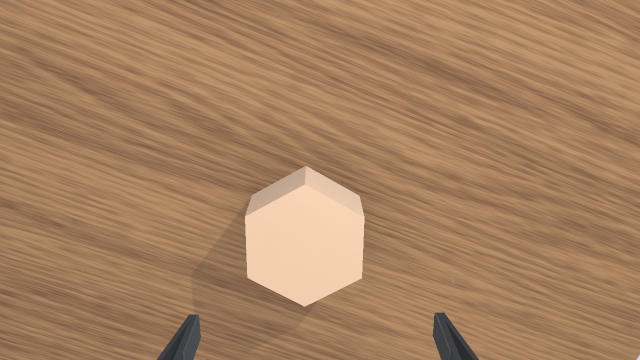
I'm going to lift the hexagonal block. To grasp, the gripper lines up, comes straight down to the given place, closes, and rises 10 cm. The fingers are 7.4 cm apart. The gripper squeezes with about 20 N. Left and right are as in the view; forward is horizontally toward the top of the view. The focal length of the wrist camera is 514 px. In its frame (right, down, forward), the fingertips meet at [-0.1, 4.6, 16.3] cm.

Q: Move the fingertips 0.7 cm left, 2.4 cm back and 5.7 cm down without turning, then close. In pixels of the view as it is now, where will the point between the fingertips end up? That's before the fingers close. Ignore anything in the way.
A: [300, 294]

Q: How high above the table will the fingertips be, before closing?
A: 1.0 cm

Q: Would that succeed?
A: No.
